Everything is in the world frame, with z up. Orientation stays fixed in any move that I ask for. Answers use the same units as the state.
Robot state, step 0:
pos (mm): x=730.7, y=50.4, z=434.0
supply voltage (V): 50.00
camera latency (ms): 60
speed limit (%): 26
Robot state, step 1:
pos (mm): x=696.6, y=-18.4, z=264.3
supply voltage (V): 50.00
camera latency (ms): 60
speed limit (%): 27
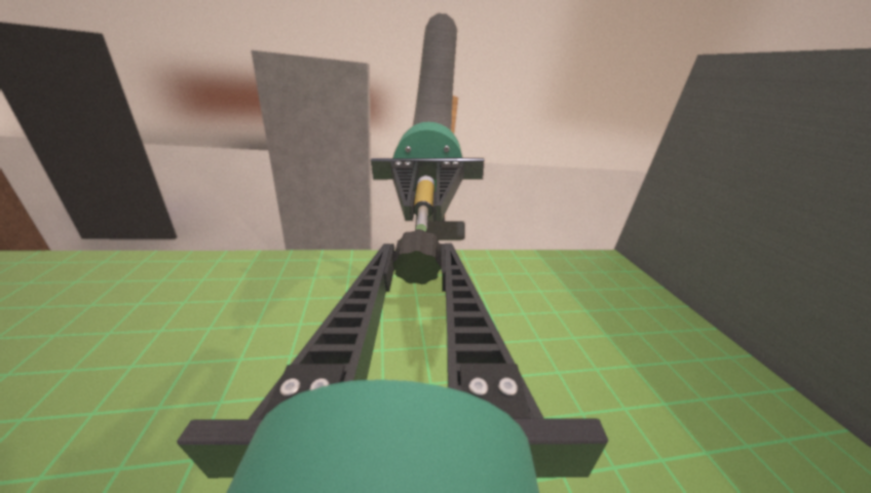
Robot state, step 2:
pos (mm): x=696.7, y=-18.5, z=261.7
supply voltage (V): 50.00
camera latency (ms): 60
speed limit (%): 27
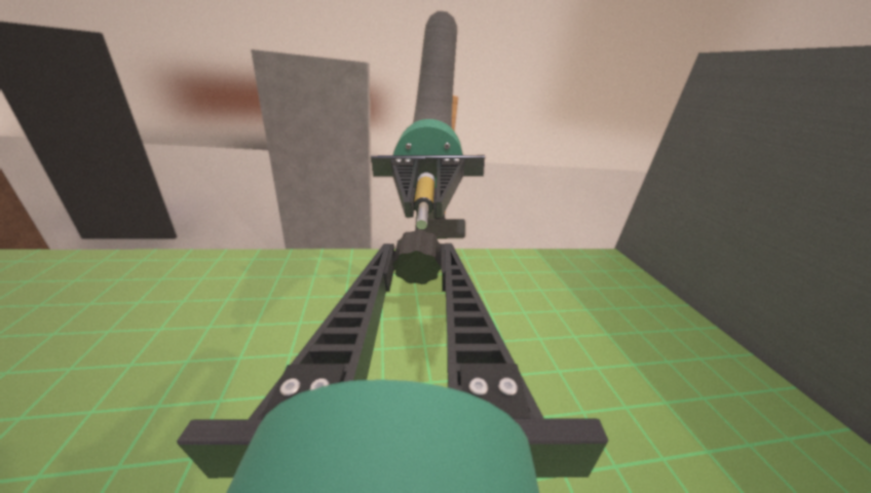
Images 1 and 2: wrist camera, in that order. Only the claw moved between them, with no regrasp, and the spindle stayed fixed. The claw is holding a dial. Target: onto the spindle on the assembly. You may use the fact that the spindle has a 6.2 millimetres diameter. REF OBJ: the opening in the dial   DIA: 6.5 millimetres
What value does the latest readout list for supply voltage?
50.00 V

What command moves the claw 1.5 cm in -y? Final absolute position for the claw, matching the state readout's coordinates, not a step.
x=696.7, y=-33.5, z=261.7

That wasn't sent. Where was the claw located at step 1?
x=696.6, y=-18.4, z=264.3
